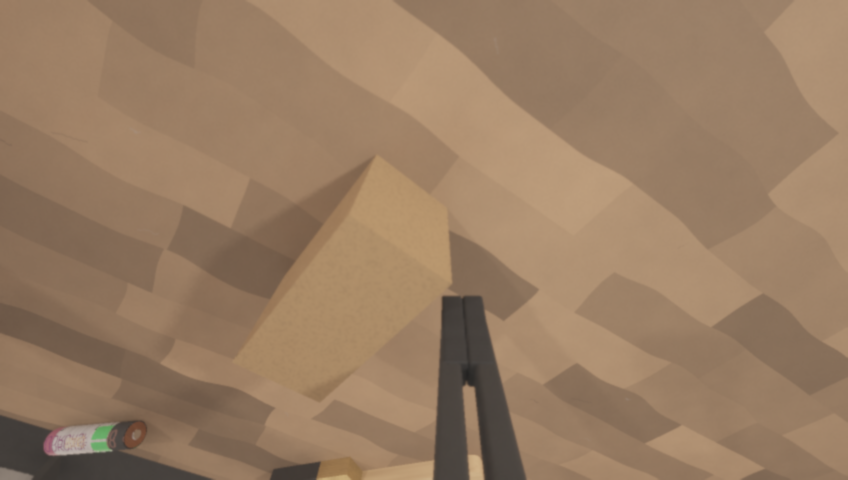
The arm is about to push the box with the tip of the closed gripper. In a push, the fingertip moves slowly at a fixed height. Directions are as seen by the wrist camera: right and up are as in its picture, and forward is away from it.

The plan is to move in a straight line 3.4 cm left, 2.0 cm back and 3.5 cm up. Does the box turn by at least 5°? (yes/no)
yes

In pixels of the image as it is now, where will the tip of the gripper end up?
[367, 217]

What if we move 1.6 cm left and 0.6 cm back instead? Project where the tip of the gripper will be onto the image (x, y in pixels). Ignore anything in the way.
[421, 309]
